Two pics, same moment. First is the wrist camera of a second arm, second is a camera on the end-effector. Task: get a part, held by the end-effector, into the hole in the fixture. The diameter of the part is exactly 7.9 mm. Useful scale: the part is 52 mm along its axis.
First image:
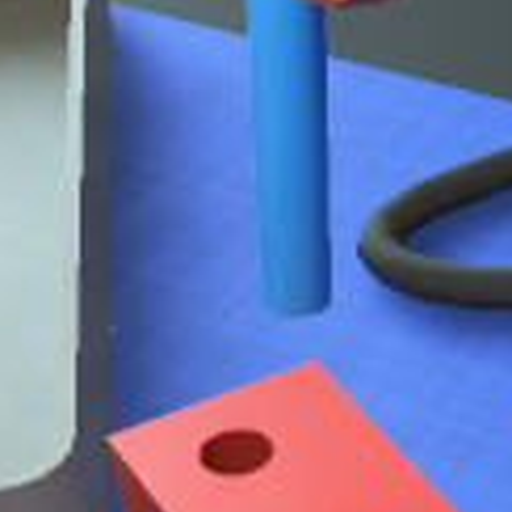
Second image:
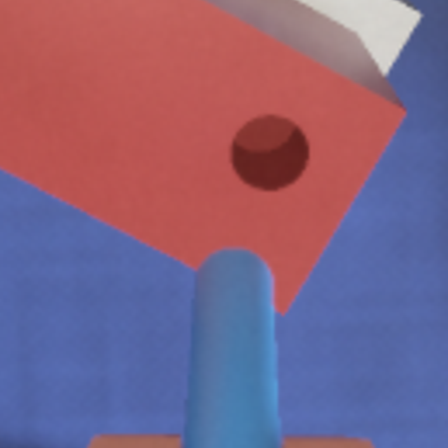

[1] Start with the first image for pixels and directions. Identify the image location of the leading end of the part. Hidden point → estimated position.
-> [296, 297]
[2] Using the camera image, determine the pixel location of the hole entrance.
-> [236, 452]
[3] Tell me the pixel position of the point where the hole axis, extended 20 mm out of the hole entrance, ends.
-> [210, 299]
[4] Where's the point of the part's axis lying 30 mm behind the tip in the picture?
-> [286, 29]
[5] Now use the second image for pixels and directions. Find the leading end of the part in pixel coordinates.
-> [233, 283]
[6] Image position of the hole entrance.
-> [269, 153]
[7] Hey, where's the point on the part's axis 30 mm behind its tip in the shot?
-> [231, 442]
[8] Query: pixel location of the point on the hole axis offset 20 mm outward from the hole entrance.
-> [284, 210]
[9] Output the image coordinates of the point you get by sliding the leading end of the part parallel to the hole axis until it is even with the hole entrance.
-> [226, 229]
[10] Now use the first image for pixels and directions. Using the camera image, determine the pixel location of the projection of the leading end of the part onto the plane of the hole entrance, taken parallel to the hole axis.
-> [313, 422]
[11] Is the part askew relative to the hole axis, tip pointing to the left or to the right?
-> left
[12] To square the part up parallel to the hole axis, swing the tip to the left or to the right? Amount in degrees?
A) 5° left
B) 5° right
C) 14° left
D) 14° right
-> B
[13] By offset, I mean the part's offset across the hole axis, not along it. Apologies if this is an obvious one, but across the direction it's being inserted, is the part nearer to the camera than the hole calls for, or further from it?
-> further
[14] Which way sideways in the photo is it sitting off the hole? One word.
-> right
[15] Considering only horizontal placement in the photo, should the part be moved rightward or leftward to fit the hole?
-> It should be moved leftward.
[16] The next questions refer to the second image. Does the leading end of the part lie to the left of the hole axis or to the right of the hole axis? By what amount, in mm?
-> left, 6.4 mm
